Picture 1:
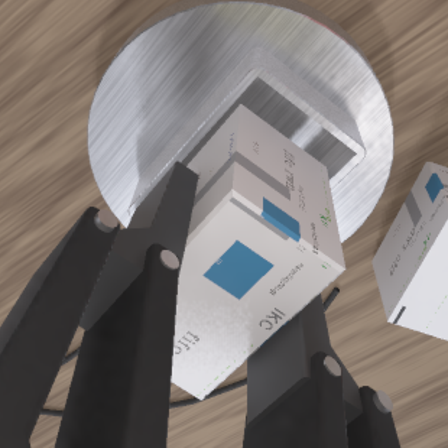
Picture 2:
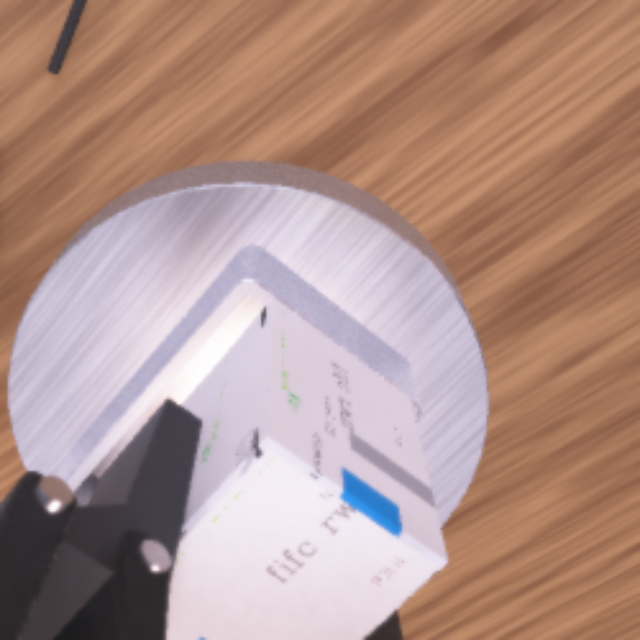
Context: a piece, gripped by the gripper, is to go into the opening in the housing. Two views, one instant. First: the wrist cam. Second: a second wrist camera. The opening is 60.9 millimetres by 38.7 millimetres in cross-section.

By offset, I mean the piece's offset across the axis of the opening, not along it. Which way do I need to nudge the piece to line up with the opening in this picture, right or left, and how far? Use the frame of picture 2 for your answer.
Left, 4.2 mm
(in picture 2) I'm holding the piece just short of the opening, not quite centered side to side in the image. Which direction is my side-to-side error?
Rightward.
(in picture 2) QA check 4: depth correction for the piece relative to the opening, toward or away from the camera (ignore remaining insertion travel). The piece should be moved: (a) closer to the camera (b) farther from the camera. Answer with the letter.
b
